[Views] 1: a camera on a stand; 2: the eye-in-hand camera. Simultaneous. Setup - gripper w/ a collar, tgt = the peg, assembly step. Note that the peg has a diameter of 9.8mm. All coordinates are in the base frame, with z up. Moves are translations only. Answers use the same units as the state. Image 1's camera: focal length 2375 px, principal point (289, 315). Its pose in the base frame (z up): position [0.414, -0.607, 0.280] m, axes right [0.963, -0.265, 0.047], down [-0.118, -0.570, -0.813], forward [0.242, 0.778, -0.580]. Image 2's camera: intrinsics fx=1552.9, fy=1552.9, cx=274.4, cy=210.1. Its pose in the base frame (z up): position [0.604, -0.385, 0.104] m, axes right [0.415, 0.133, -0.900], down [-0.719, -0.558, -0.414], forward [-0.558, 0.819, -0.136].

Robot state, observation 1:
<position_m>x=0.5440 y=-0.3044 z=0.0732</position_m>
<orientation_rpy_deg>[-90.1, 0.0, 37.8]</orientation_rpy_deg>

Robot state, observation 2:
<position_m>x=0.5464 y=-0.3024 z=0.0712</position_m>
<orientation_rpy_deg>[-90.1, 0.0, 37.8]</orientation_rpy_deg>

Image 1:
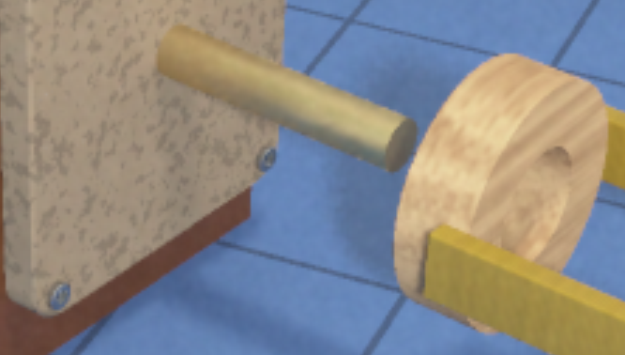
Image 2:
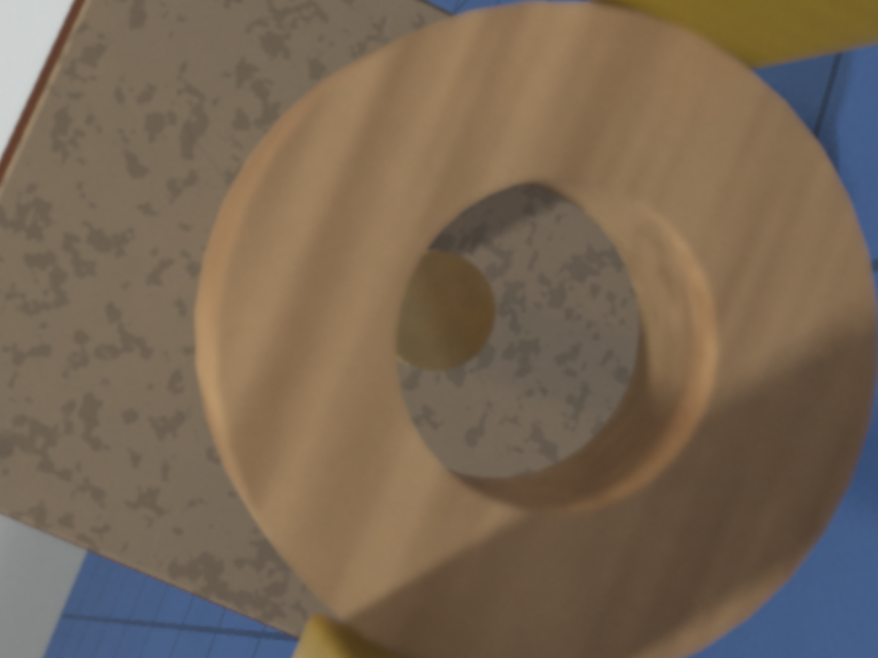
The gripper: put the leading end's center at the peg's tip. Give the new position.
x=0.5380 y=-0.2915 z=0.0723
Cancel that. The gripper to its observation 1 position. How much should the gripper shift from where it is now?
x=-0.0024 y=-0.0020 z=0.0020
